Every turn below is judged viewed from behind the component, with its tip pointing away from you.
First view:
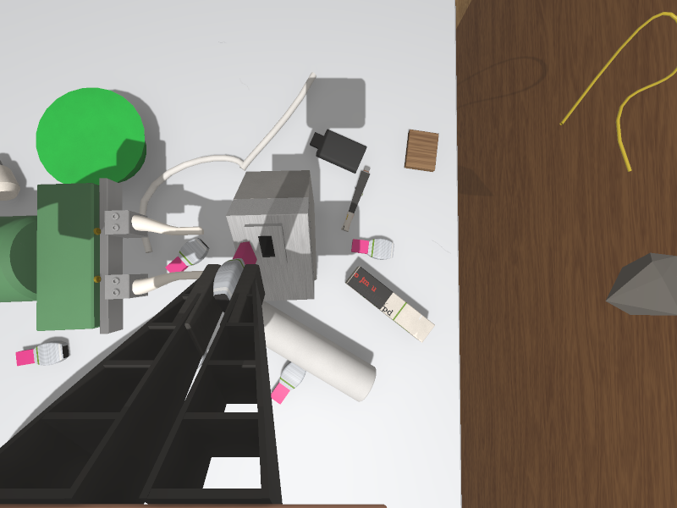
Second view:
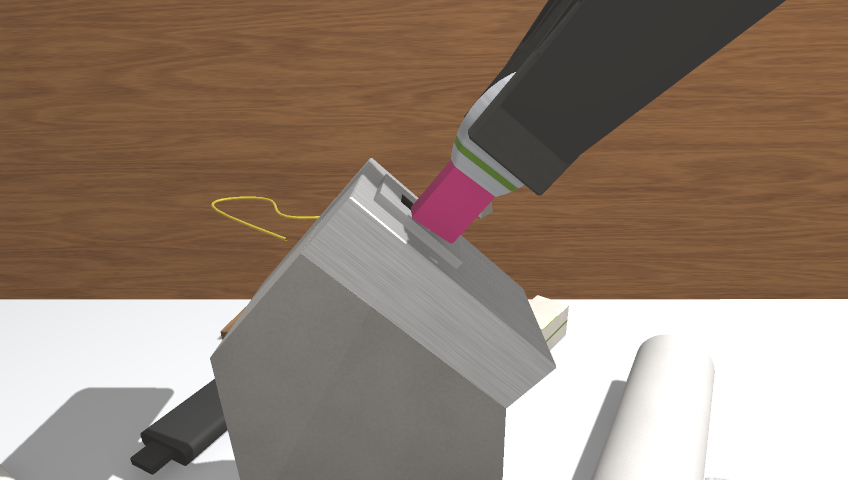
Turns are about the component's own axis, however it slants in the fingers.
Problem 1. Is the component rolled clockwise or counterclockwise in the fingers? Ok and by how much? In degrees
10.3° counterclockwise
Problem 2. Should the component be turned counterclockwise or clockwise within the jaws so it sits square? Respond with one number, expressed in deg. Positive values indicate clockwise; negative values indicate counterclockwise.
+10.3
